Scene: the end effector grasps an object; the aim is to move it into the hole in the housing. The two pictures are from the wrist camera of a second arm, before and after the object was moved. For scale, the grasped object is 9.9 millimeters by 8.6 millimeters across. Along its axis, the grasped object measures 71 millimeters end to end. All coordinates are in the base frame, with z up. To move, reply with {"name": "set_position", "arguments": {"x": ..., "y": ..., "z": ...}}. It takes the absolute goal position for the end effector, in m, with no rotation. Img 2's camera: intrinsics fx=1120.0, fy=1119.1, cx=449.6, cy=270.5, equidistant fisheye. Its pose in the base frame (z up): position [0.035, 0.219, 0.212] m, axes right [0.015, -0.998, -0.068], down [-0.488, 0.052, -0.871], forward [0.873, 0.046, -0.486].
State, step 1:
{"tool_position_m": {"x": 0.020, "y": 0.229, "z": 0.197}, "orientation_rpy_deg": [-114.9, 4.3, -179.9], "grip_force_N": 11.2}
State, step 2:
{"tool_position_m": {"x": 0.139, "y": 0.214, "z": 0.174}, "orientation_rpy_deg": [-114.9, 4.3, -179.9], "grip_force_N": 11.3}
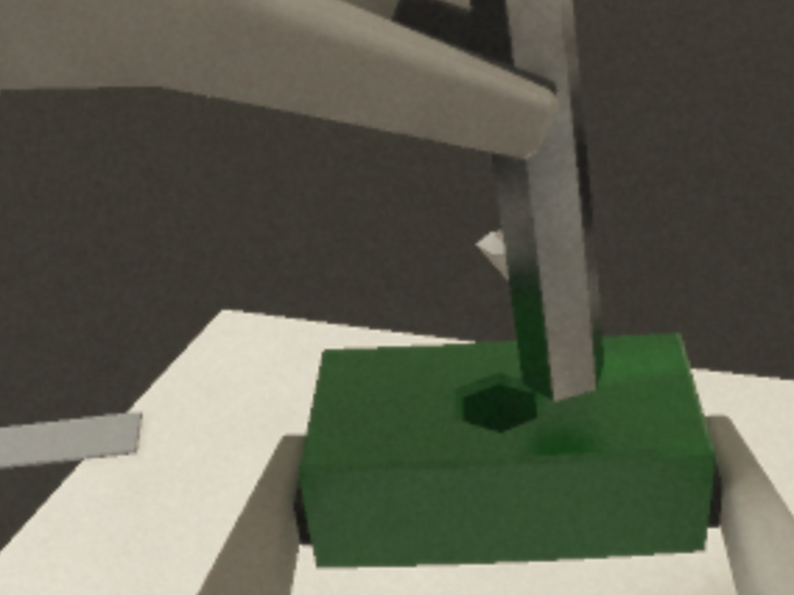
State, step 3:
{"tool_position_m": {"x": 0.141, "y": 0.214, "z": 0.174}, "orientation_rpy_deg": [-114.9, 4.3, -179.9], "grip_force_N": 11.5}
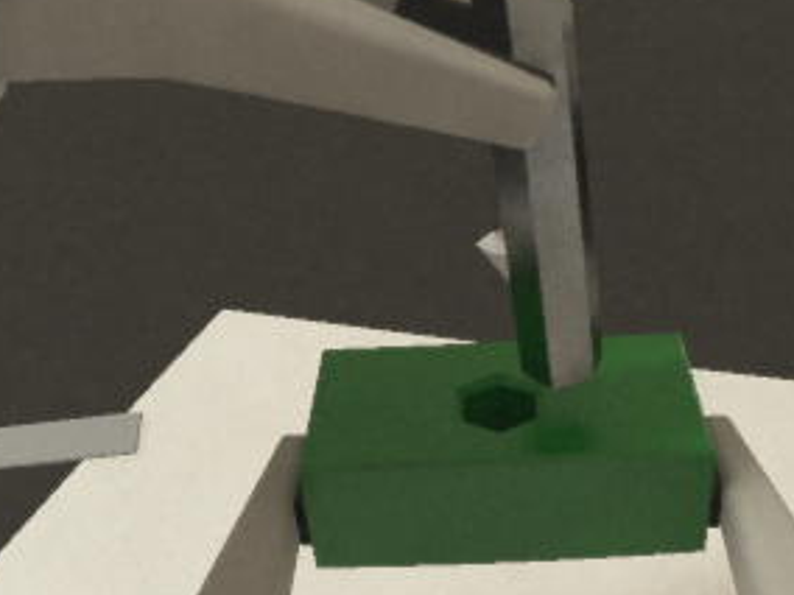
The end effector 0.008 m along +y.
{"name": "set_position", "arguments": {"x": 0.141, "y": 0.222, "z": 0.174}}
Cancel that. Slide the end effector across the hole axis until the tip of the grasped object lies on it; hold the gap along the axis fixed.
{"name": "set_position", "arguments": {"x": 0.141, "y": 0.222, "z": 0.174}}
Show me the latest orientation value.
[-114.9, 4.3, -179.9]
